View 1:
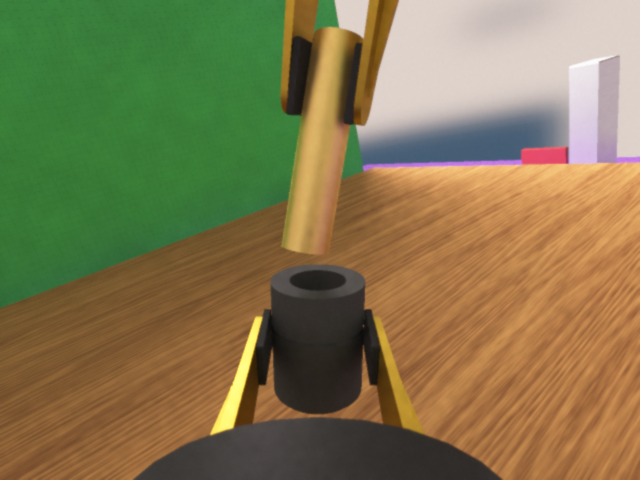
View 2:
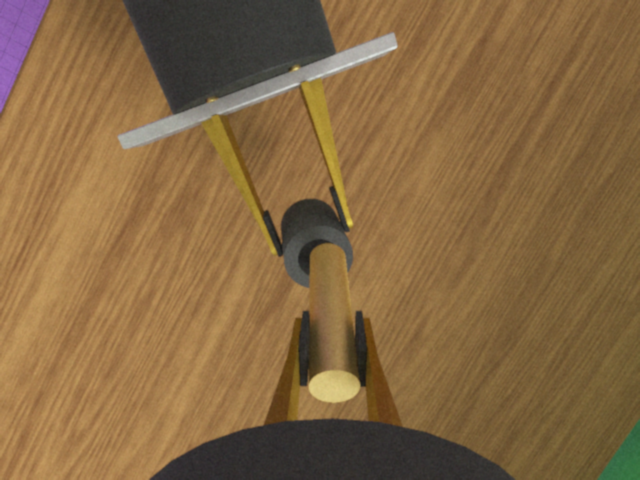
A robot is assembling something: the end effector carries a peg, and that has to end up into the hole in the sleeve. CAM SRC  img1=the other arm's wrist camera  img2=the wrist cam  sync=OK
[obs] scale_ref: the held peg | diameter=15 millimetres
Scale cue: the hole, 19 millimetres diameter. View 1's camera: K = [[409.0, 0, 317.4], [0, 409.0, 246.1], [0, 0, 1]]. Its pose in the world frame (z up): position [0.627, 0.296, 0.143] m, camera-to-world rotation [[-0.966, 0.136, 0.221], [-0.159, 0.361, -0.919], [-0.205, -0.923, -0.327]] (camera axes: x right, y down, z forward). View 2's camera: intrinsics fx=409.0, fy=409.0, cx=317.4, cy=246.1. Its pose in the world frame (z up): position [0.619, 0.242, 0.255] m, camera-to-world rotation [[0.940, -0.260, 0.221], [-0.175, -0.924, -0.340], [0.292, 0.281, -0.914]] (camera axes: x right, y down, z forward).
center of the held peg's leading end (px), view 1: [305, 249]
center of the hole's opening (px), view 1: [317, 279]
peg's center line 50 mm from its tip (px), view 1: [331, 85]
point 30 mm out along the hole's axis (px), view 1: [317, 190]
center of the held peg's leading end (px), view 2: [327, 258]
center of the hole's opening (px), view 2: [318, 258]
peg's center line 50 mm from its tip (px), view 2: [332, 351]
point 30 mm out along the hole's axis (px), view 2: [328, 291]
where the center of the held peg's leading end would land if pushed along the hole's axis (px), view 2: [323, 246]
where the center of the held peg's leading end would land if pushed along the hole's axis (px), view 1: [305, 284]
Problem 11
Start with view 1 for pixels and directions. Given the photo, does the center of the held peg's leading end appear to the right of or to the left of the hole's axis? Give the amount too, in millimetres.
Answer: left, 4.1 mm
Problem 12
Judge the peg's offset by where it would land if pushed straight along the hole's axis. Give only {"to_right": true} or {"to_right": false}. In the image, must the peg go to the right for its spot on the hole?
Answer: {"to_right": true}
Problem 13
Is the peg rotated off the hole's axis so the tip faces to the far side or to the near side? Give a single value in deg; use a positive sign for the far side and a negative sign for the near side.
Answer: -8
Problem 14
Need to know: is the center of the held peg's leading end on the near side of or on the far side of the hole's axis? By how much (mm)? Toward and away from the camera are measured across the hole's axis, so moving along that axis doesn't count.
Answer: near side, 4.6 mm
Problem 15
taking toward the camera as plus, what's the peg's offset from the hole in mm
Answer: +4.6 mm
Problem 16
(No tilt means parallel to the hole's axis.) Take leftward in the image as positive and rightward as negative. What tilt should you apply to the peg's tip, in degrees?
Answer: -9°
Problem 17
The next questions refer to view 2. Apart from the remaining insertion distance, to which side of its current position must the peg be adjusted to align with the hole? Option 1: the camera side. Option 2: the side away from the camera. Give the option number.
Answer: 2
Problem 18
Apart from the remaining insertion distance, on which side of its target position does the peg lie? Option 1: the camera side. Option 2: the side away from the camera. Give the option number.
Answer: 1
